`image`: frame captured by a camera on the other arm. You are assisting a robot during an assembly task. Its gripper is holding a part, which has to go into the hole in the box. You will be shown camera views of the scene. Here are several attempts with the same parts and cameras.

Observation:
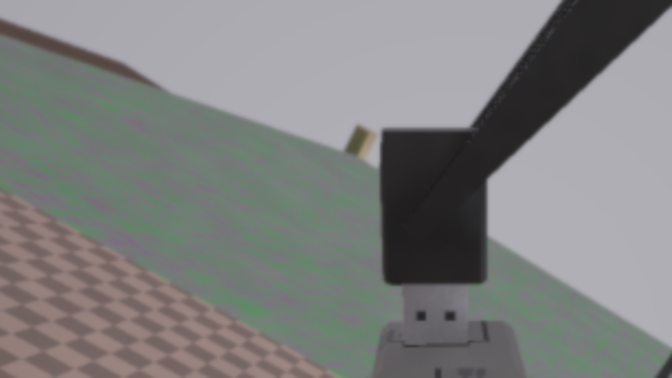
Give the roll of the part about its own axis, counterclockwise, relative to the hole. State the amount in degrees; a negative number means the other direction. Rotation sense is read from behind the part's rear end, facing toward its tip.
0
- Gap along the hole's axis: 0.02 cm

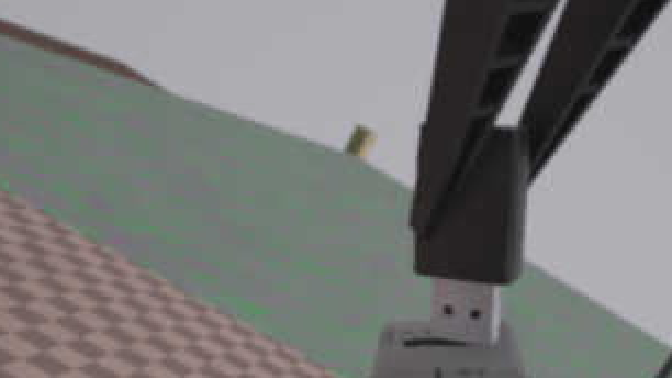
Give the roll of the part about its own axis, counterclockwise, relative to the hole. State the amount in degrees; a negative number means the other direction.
-21
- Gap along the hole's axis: 0.09 cm
